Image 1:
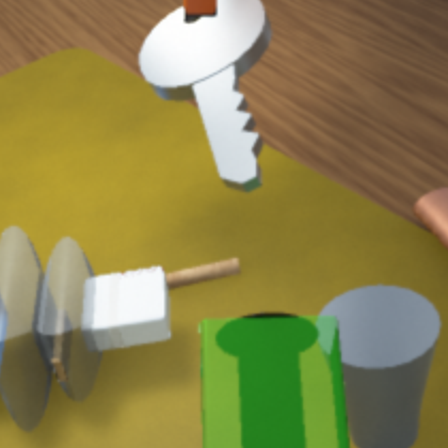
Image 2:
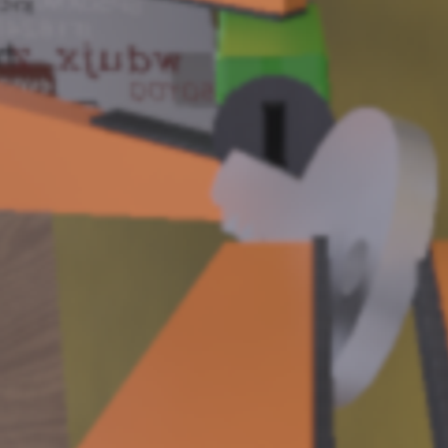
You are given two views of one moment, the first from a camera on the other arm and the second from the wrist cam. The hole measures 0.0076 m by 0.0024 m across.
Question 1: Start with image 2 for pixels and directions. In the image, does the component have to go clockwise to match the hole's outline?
No.
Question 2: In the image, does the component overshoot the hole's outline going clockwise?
Yes.
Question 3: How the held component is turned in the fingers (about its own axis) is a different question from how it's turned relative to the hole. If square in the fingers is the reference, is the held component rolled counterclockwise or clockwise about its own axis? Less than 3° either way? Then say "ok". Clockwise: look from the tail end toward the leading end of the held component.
Clockwise
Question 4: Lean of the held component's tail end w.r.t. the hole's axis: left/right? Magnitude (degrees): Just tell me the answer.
15° right
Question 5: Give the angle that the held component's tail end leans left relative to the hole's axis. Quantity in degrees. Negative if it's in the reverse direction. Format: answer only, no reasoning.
-15
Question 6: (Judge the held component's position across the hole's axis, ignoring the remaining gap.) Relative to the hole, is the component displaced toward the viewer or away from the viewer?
Toward the viewer
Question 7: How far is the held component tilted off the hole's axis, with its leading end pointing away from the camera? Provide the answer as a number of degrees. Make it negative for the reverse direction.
10
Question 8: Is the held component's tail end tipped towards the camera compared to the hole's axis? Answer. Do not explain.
Yes
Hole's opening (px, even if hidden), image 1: (267, 337)
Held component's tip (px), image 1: (251, 184)
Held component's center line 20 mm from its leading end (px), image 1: (223, 100)
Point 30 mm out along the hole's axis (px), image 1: (255, 149)
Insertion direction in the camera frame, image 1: [0.03, 0.89, -0.46]
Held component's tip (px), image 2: (223, 185)
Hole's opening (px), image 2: (274, 135)
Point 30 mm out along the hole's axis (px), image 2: (279, 231)
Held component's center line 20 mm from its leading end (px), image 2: (283, 220)
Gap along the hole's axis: 20.2 mm
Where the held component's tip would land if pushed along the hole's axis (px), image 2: (226, 125)
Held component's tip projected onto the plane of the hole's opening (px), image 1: (259, 319)
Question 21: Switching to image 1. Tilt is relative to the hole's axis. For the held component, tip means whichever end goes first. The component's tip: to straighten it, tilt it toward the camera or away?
Away, by 15°.
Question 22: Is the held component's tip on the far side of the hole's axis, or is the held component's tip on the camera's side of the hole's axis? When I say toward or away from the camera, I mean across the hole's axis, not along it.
Camera's side
